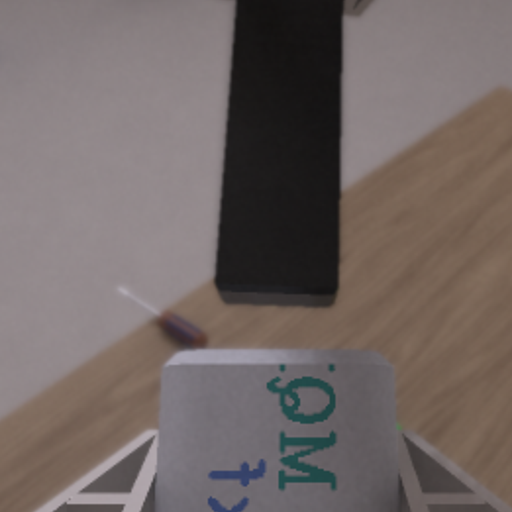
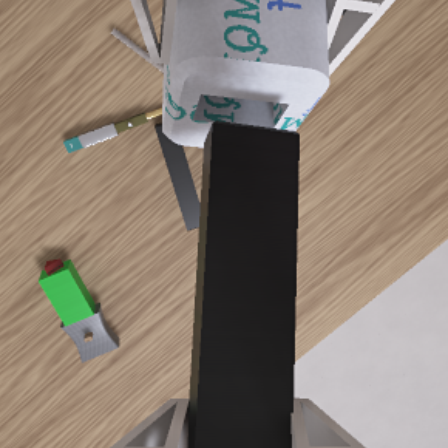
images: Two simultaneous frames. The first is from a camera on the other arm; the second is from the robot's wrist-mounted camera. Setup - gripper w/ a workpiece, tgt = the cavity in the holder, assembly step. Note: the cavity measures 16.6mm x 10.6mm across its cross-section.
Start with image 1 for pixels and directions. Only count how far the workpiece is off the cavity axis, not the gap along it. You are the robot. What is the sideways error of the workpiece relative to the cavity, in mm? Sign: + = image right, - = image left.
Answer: -0.8 mm
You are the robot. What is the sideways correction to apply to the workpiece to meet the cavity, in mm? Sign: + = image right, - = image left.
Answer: +0.8 mm
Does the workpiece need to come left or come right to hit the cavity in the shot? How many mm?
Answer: Right, 0.8 mm
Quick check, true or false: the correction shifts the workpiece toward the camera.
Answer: False
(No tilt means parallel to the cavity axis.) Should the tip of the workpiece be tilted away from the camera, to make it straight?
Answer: Yes
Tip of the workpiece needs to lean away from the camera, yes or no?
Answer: Yes
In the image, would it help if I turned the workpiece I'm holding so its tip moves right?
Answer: Yes
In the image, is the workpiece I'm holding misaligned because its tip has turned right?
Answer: No
